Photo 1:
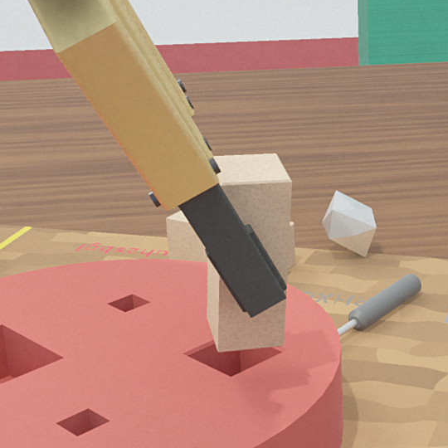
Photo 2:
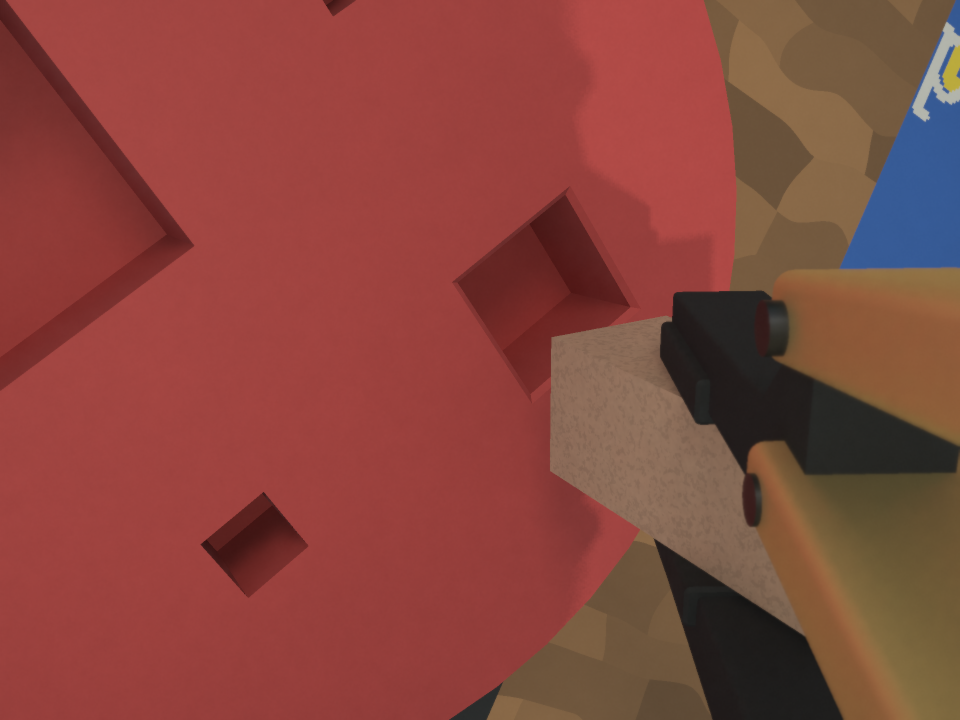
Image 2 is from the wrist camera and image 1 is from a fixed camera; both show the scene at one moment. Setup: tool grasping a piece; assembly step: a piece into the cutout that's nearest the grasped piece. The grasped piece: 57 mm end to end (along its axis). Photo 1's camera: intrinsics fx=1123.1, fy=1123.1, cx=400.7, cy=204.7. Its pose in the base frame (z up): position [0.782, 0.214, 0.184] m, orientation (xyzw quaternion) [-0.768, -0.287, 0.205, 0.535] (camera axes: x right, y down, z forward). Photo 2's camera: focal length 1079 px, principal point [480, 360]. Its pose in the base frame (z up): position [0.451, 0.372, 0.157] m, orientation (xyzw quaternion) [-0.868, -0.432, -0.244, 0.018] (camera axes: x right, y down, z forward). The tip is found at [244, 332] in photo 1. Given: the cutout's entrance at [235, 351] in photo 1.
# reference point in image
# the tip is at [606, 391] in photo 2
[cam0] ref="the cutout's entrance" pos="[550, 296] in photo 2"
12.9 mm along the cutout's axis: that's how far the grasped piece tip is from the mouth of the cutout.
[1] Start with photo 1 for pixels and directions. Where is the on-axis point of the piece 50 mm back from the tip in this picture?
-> [249, 190]
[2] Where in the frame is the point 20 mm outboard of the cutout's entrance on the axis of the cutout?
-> [231, 296]
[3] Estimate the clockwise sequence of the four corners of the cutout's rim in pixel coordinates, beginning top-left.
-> [186, 353], [238, 330], [283, 349], [231, 374]
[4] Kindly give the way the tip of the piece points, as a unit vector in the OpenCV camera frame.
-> [-0.08, 0.90, 0.42]
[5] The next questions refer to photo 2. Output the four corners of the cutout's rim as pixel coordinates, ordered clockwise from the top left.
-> [460, 283], [568, 194], [634, 307], [533, 395]
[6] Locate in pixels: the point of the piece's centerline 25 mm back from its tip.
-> [719, 447]
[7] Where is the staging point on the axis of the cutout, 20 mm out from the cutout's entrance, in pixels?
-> [621, 314]
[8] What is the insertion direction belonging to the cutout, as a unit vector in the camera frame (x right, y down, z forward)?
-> [-0.44, -0.18, 0.88]
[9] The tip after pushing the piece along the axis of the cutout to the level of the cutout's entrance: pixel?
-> [563, 375]
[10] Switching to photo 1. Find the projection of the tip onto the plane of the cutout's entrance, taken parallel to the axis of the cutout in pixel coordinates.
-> [247, 368]
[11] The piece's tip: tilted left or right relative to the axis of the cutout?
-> left
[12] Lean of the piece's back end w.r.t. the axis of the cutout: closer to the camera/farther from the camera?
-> closer
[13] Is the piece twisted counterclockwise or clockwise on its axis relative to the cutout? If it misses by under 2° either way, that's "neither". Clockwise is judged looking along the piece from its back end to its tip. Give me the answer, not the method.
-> clockwise
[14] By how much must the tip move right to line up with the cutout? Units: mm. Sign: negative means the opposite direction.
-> -3.6
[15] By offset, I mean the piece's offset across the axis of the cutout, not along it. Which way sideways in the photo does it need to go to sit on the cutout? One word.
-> left
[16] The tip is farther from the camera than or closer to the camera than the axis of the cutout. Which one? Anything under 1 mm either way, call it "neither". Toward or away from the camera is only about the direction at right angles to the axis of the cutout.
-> closer
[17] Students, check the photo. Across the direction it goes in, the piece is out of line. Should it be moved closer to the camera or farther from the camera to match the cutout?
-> Farther
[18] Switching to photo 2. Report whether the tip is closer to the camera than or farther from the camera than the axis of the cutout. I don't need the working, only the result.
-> farther
